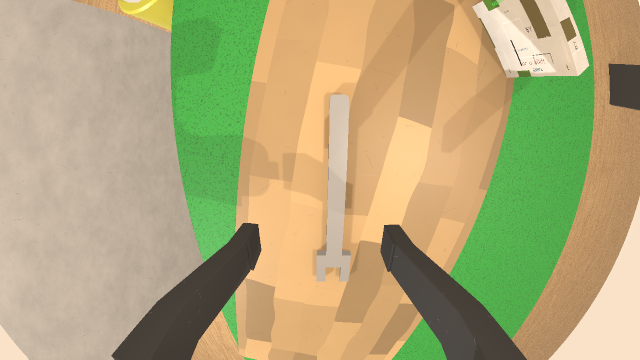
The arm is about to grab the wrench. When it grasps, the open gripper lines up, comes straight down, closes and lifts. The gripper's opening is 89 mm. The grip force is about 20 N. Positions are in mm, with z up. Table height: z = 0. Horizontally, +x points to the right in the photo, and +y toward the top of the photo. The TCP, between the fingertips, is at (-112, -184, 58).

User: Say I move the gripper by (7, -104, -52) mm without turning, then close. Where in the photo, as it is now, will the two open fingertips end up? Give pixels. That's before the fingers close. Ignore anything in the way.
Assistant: (288, 289) and (366, 289)

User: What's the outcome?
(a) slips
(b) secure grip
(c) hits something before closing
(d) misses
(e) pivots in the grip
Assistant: d

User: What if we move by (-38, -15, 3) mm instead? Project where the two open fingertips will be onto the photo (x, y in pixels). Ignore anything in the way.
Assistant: (215, 251) and (329, 258)

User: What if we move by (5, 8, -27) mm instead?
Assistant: (272, 211) and (381, 212)

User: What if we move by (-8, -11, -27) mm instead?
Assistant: (259, 231) and (364, 233)

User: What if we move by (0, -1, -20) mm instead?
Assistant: (266, 225) and (376, 226)
